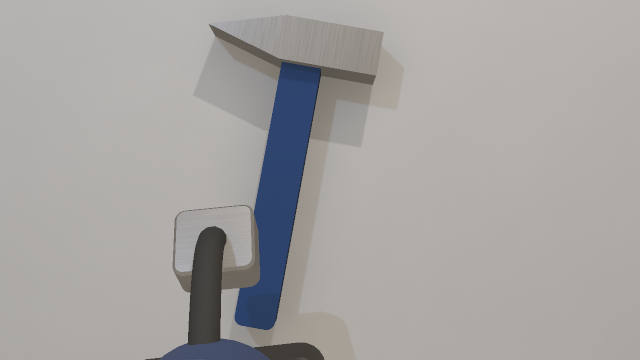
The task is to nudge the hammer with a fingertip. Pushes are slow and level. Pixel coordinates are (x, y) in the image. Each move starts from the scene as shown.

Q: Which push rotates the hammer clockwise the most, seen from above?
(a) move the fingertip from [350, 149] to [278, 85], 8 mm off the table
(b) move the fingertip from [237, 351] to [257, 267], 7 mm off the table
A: (a)

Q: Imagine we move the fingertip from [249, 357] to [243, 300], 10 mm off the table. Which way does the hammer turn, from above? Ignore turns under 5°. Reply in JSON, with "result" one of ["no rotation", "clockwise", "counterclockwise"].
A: {"result": "no rotation"}

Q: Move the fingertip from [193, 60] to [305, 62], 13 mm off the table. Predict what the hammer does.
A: It slides along with almost no turn.
